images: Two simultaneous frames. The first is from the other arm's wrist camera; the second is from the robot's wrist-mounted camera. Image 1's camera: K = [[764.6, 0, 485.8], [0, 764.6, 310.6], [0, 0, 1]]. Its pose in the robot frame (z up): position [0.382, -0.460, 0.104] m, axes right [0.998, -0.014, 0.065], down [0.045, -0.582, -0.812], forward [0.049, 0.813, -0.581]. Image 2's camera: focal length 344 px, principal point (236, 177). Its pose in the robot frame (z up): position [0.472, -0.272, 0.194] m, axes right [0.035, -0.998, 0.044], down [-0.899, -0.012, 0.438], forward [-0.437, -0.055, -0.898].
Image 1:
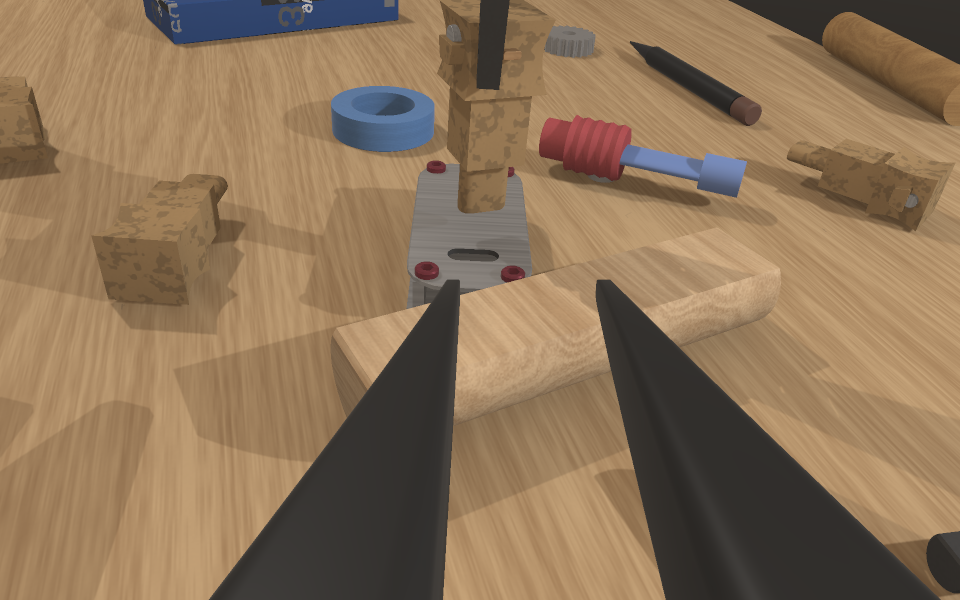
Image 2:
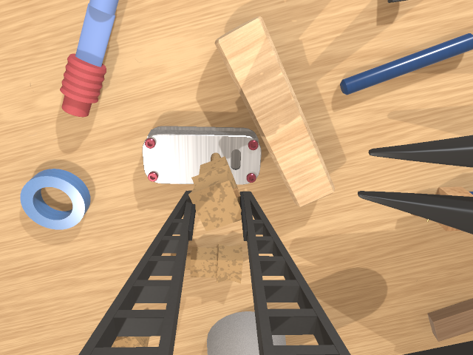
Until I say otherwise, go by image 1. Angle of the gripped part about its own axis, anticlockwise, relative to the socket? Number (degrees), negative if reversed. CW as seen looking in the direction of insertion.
22
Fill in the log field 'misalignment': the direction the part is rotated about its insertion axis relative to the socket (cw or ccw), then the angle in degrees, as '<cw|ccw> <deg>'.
ccw 22
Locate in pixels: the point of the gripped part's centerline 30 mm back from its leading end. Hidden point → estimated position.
(489, 101)
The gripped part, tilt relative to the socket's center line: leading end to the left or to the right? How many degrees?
Left, 1°
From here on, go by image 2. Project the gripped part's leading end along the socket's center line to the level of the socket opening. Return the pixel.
(218, 157)
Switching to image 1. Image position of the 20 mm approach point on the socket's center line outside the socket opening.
(477, 187)
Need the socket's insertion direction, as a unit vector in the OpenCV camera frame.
[-0.06, 0.81, 0.58]
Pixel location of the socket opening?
(473, 254)
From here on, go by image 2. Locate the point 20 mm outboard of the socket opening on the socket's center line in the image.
(237, 173)
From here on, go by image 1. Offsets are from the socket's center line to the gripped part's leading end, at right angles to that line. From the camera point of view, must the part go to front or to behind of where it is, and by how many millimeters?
To front, 11.1 mm
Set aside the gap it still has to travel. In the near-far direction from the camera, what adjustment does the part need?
Move it nearer the camera.
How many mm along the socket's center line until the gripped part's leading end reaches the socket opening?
8.7 mm
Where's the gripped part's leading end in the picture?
(481, 207)
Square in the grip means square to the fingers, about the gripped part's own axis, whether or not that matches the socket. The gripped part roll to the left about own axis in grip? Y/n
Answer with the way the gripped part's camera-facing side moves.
No
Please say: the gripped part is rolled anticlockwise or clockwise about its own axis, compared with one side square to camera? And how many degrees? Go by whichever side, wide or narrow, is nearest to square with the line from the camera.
Anticlockwise, 24°
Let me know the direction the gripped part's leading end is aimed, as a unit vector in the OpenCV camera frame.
[-0.07, 0.81, 0.58]
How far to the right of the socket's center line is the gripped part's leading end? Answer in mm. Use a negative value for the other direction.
1.3
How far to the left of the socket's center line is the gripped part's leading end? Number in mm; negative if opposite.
-1.3
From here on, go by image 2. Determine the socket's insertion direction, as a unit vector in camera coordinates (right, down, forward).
[-0.04, -0.44, 0.90]
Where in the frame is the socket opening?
(235, 159)
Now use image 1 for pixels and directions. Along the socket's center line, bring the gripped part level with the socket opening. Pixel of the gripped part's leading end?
(479, 234)
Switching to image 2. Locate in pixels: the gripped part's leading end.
(218, 162)
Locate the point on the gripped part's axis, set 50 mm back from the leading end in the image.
(217, 204)
